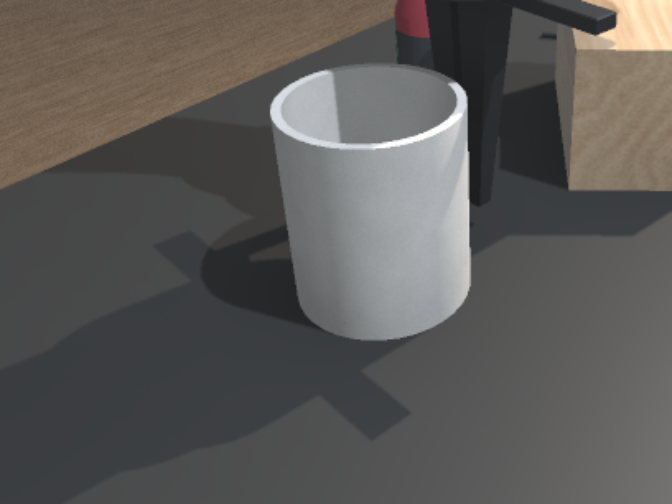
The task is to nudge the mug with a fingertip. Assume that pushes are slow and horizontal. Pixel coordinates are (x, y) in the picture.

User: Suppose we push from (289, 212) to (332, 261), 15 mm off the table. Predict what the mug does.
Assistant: It slides, and turns counterclockwise by about 35° (seen from above).
